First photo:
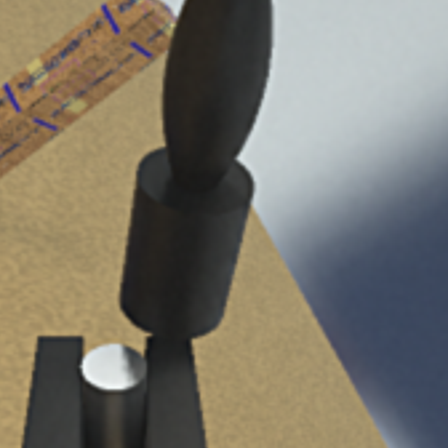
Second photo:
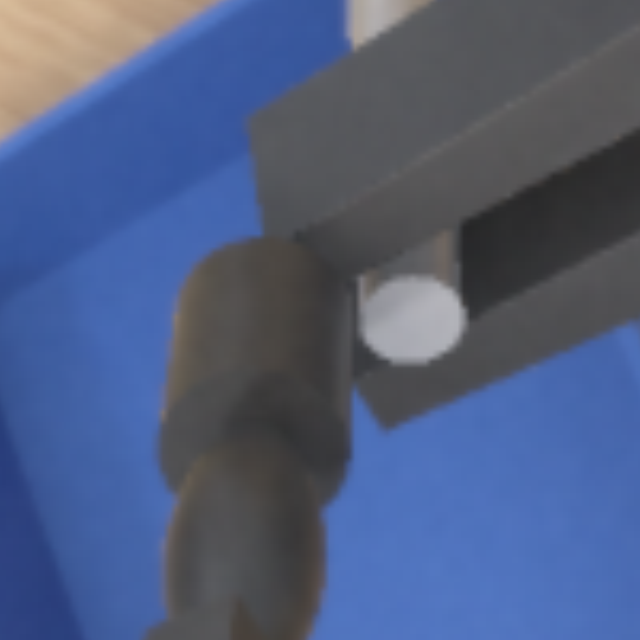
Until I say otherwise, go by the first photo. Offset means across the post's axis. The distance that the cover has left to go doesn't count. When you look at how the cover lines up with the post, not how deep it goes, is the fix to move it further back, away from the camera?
No
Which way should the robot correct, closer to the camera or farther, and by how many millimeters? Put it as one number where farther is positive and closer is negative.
-9.0 mm
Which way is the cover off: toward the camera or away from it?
Away from the camera, 9.0 mm.
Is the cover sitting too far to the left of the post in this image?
No
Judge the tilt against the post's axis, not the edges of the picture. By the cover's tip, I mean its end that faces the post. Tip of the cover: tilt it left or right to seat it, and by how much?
Right by 6°
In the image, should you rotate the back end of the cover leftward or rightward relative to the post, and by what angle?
Leftward, 6°
